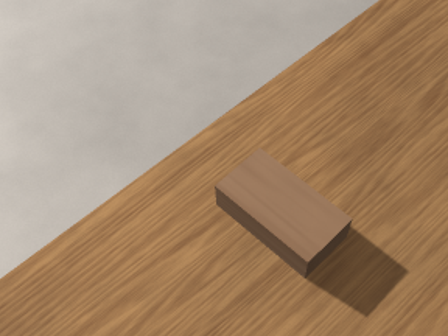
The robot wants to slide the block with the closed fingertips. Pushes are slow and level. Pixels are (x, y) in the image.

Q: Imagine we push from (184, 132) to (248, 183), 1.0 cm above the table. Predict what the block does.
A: It slides along with almost no turn.
